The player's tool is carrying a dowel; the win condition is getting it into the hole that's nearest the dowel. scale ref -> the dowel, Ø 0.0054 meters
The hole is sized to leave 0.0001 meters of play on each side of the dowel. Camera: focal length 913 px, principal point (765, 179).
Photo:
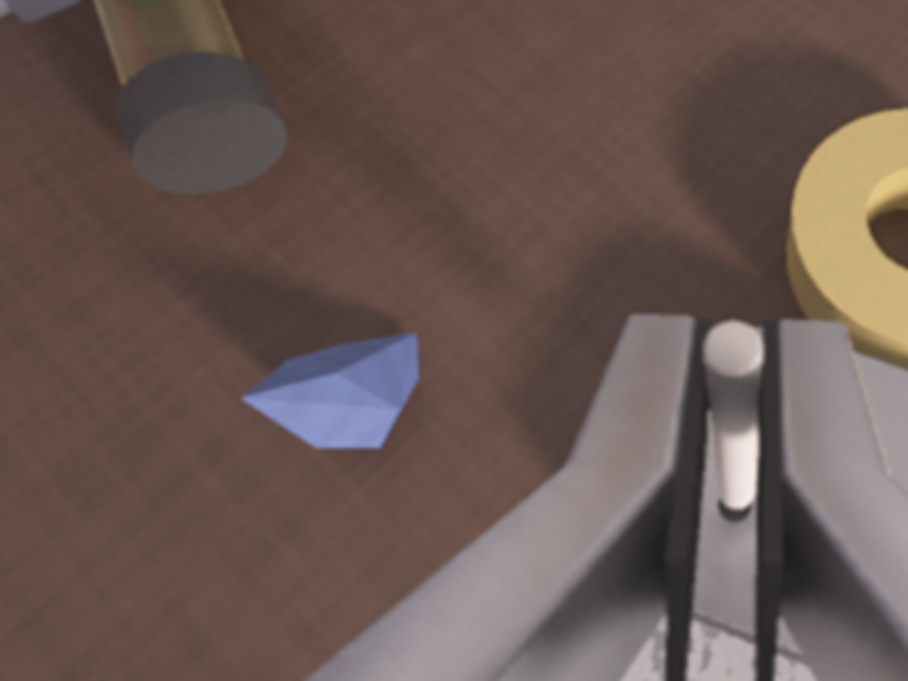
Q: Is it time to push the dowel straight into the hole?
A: Yes. It's lined up and straight, so slide it straight in.
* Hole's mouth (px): (734, 504)
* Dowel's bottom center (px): (736, 490)
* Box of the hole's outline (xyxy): [717, 487, 752, 523]
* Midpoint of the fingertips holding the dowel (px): (734, 380)
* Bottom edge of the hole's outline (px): (734, 523)
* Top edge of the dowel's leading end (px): (736, 472)
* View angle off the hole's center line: 12°
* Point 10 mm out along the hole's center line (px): (736, 490)
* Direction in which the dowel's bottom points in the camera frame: [-0.02, 0.51, 0.86]

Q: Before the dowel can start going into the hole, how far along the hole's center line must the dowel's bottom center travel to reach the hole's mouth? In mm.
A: Hard to tell from nearly end-on: roughly 0 to 17 mm. A look from the side would settle it.
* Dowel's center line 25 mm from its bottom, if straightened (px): (741, 445)
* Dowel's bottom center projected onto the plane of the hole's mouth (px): (735, 505)
